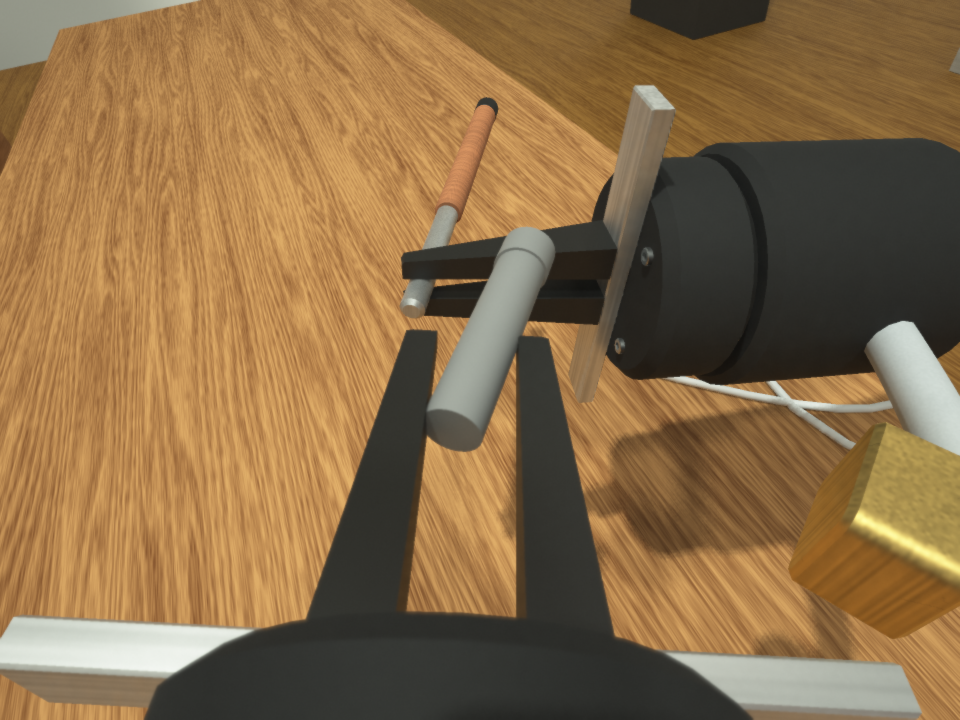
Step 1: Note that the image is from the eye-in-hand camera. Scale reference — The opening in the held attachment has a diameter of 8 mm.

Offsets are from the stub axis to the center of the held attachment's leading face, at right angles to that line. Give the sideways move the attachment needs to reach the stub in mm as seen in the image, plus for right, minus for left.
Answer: -25.0 mm
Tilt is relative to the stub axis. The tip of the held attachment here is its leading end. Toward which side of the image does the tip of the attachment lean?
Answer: Right
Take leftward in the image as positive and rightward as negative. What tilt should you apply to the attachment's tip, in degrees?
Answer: 8°
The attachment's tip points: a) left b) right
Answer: b
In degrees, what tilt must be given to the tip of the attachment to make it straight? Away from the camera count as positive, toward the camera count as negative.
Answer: +2°
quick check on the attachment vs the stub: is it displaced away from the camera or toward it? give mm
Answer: toward the camera, 32.5 mm
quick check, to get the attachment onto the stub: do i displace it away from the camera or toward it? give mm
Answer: away from the camera, 32.5 mm
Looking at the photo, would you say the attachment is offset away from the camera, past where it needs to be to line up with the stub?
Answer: No
